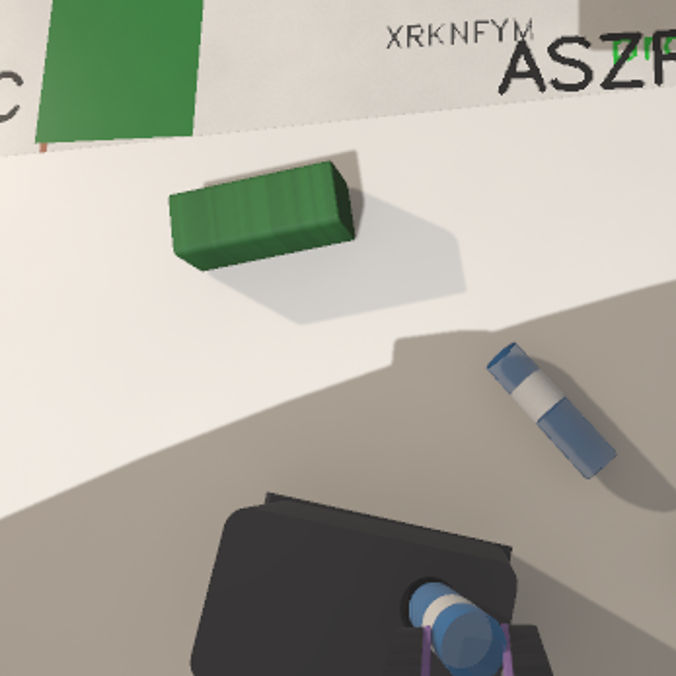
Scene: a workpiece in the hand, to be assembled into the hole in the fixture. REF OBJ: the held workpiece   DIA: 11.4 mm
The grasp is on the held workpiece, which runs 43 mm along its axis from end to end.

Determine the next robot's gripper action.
Tilt the workpiece's tail end 12° left, pivoting on its leading end. Move the workpiece 0.8 mm left and 0.5 mm down in the image. Then push it straight in.

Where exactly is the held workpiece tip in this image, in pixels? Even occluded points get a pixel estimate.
(433, 608)

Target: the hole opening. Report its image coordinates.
(430, 608)

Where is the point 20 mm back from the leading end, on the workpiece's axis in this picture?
(449, 623)

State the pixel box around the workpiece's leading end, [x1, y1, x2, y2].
[410, 584, 455, 632]

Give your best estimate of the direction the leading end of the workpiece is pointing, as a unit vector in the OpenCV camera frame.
[-0.20, 0.19, 0.96]

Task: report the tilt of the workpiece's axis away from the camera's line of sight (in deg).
13

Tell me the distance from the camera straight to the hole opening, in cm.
18.5 cm

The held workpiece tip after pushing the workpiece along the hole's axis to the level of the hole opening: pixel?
(433, 605)
